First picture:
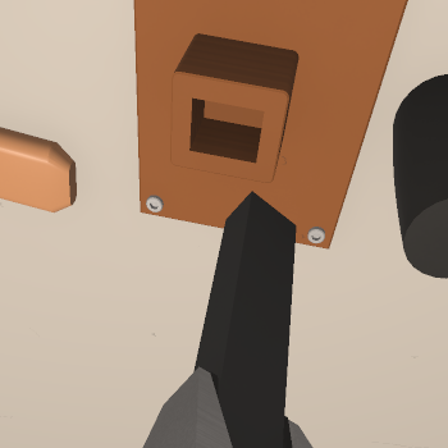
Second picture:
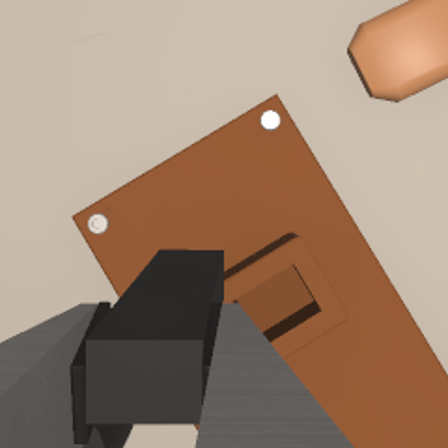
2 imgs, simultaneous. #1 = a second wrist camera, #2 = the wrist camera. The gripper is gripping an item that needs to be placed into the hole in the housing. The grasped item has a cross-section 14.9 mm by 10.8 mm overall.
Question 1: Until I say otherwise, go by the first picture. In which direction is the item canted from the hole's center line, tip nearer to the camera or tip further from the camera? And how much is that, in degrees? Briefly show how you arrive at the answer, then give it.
If it were straight, the item would be seen about 36° from end-on
It's seen about 33° from end-on
Its rear end leans 36 - 33 = 3° nearer to the camera, so its tip points further from the camera
=> 3° further

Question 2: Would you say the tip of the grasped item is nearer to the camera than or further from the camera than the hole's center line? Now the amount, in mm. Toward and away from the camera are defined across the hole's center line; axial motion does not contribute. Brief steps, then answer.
Tip at [261, 222], hole at [225, 131]
Gap along the axis ≈ 7.9 mm
Pushed straight in, it lands at [265, 204]
Its miss has a component of 57.4 px further from the camera
Scale that way ≈ 3.58 px/mm
Offset = 57.4 / 3.58 = 16.0 mm
=> 16.0 mm further

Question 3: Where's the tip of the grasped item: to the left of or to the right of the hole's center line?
Right

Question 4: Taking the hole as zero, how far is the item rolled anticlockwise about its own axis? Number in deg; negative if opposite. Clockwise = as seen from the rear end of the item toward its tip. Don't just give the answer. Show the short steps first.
Across its tip, its midline runs from [238, 205] to [282, 238]
Matched to the hole, that would run from [232, 217] to [289, 226]
So it's rolled about 31° clockwise
=> -31

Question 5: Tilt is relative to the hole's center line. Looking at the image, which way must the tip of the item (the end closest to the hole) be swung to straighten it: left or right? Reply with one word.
right
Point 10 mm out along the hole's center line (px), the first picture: [217, 152]
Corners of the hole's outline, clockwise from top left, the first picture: [192, 98], [264, 111], [256, 163], [189, 150]
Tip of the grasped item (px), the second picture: [191, 273]
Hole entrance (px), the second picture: [277, 305]
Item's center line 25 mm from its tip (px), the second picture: [182, 294]
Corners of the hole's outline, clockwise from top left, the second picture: [232, 301], [293, 263], [321, 310], [260, 348]
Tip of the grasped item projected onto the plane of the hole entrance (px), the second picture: [193, 269]

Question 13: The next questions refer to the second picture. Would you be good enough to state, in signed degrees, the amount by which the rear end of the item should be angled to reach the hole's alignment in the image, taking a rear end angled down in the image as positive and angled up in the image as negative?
-4°

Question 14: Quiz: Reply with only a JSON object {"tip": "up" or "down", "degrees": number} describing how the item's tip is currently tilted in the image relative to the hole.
{"tip": "up", "degrees": 4}
